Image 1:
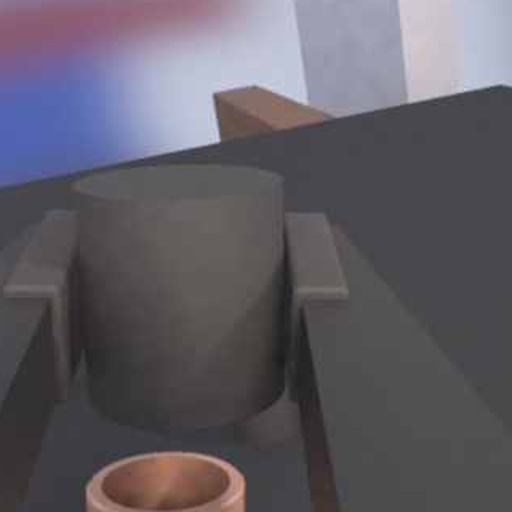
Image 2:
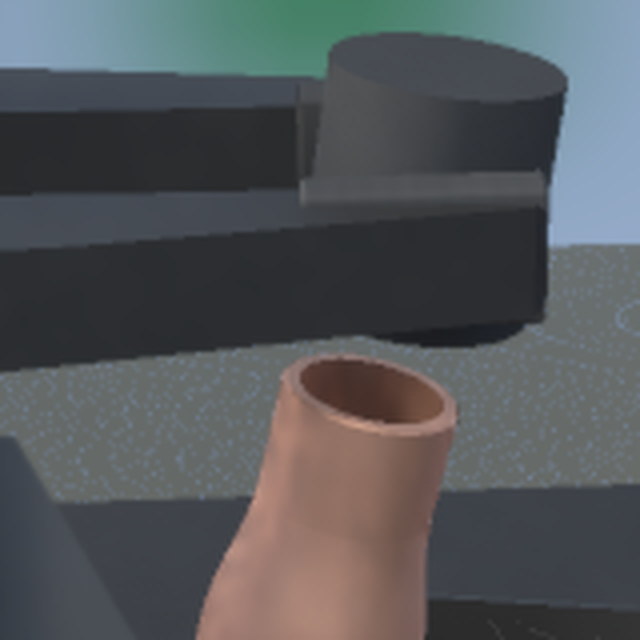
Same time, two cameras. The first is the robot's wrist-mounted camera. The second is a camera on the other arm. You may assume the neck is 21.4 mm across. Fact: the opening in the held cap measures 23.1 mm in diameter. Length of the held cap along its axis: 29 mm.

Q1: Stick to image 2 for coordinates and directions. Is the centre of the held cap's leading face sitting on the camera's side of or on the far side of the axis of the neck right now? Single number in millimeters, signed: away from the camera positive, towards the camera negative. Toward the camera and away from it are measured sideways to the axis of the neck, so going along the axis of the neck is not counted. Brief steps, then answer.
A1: Image 2: leading end at [411, 305], neck at [371, 391]
Image 1: leading end at [187, 388], neck at [166, 481]
Let g be the gap along the axis, d the offset away from image 2's camera, and s the offset to the right in image 2
s ≈ 2.2 mm
In image 2 it looks 10.7 mm out along the axis: 0.92 g + 0.39 d = 10.7
In image 1 it looks 3.0 mm across the axis (right is positive): -0.98 d + 0.21 s = 3.0
Solving: g = 12.7 mm, d = -2.6 mm
Final answer: -2.6
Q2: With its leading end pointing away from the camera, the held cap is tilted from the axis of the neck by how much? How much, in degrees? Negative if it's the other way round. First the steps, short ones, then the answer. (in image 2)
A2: If it were straight, the held cap would be seen about 69° from end-on
It's seen about 70° from end-on
Its rear end leans 70 - 69 = 1° away from the camera, so its leading end points towards the camera
Final answer: -1
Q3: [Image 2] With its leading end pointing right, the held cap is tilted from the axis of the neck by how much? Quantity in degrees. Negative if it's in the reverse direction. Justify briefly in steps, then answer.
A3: Leading end at [411, 305]
20 mm back along its center line: [436, 140]
If it were straight, that would be at [452, 144]
The difference has a component of 15.9 px left
At about 8.92 px/mm, that's 15.9 / 8.92 = 1.8 mm
Its rear end leans asin(1.8 / 20) = 5° that way, so its leading end points right
Final answer: 5
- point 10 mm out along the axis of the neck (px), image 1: [165, 411]
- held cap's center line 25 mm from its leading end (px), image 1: [180, 208]
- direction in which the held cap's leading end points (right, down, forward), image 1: [0.01, 0.97, 0.24]
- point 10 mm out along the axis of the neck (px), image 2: [390, 314]
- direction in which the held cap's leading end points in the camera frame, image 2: [-0.09, 0.91, 0.42]
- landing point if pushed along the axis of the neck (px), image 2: [387, 403]
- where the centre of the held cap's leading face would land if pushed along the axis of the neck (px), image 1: [188, 476]
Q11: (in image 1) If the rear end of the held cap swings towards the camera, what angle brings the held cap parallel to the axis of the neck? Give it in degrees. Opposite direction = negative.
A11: -5
